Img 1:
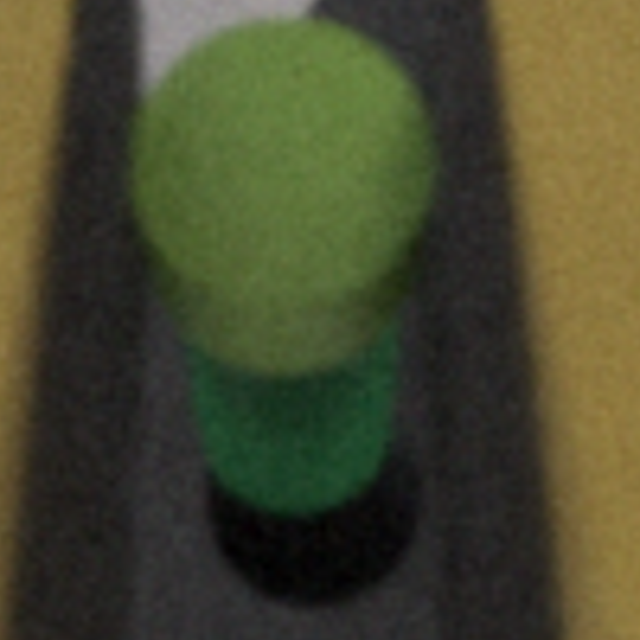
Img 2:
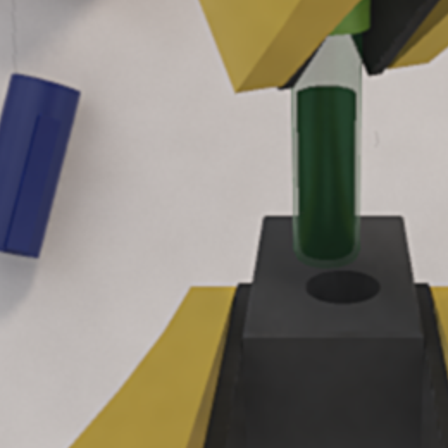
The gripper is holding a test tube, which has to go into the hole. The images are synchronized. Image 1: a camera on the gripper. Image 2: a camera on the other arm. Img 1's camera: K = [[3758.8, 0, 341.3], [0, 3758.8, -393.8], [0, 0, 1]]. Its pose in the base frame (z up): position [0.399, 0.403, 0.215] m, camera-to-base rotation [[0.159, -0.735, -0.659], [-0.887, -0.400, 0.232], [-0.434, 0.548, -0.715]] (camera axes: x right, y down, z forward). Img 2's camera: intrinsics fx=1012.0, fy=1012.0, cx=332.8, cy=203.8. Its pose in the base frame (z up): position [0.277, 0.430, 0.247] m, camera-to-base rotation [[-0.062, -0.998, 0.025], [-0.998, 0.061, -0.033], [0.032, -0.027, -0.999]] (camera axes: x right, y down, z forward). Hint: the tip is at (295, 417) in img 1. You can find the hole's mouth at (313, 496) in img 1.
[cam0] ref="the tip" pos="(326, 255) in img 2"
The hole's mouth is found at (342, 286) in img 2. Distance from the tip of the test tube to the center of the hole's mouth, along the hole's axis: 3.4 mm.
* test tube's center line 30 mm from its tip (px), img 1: (284, 215)
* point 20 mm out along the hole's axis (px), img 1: (317, 371)
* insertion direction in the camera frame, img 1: [-0.01, 0.44, 0.90]
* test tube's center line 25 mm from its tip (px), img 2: (326, 52)
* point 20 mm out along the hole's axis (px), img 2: (343, 127)
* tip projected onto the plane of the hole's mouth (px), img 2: (327, 280)
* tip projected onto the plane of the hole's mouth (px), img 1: (295, 437)

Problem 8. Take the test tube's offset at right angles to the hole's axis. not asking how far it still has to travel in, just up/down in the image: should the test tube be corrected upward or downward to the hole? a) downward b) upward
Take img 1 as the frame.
a

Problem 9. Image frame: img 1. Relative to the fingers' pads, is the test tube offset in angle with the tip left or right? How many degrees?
right, 1°

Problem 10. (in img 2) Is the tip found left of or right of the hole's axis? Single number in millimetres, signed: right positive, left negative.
-1.9

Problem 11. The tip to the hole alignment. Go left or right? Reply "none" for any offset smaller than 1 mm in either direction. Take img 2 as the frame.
right
